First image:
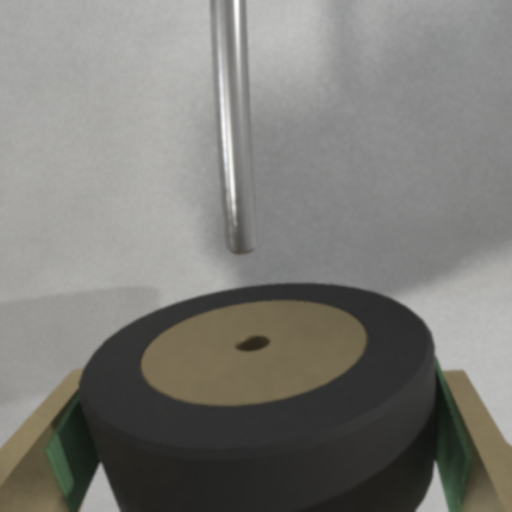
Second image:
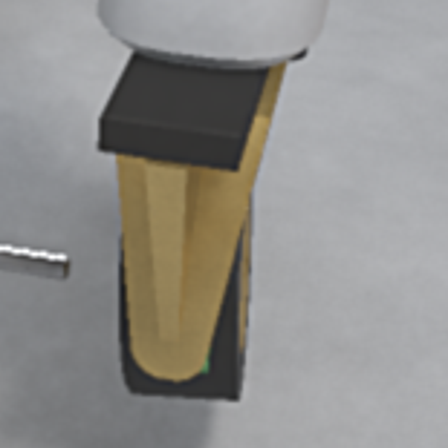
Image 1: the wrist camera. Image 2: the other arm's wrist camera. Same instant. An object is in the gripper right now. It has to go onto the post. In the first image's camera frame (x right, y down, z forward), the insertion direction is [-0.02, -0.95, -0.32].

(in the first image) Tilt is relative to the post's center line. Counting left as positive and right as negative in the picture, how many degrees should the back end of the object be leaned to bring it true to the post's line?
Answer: 3°
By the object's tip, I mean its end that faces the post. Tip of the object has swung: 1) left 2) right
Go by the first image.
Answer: 1
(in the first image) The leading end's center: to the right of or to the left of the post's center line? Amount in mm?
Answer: 0 mm
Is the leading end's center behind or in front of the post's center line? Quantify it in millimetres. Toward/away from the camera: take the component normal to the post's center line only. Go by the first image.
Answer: in front, 4 mm
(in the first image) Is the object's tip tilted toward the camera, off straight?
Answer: No.
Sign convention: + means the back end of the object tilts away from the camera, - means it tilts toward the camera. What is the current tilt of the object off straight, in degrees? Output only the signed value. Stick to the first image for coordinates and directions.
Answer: -5
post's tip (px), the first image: (241, 250)
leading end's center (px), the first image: (252, 343)
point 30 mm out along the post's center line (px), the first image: (259, 429)
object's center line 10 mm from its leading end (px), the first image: (262, 405)
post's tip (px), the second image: (69, 269)
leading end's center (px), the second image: (136, 261)
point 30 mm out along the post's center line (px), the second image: (233, 296)
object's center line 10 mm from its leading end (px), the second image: (191, 264)
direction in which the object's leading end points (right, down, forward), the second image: [-0.98, -0.04, 0.21]
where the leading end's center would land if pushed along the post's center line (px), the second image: (71, 251)
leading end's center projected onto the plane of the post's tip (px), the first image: (244, 260)
